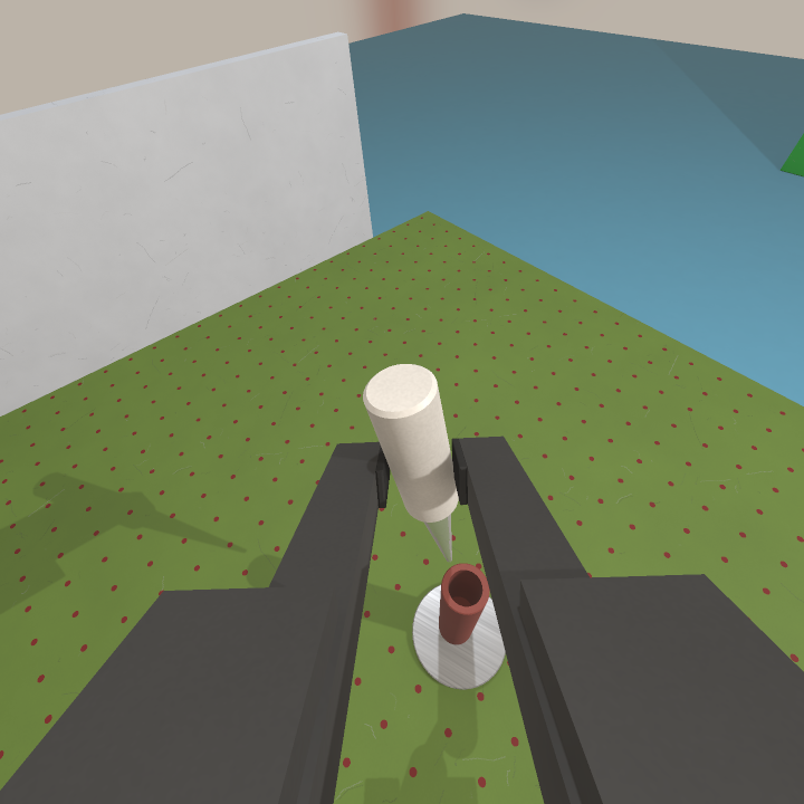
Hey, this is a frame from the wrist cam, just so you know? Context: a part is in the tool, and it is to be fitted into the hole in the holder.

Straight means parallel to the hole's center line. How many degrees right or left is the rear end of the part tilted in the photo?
8° left.
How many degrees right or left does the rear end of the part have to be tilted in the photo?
8° right.
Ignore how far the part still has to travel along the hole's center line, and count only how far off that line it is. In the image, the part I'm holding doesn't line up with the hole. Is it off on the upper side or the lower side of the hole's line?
upper
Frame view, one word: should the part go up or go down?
down
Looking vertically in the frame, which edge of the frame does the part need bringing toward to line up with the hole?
The bottom edge
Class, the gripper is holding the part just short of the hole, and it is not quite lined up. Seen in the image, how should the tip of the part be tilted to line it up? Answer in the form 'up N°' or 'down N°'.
up 6°
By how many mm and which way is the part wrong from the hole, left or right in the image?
6 mm left
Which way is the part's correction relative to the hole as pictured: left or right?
Right
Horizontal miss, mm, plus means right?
-6 mm
